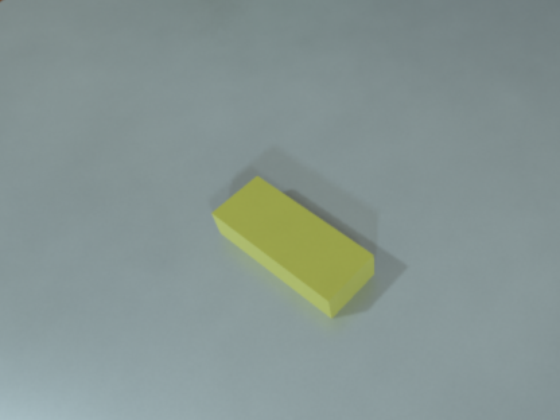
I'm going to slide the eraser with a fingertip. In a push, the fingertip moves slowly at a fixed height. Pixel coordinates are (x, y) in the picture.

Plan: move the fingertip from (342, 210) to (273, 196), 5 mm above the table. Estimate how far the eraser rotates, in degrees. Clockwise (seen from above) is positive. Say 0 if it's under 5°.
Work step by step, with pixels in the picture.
In the picture, it goes mostly left.
The center of mass is at (292, 243).
The push's line passes above the center of mass.
Pushing left, above the center of mass, turns it counterclockwise.
Answer: -7
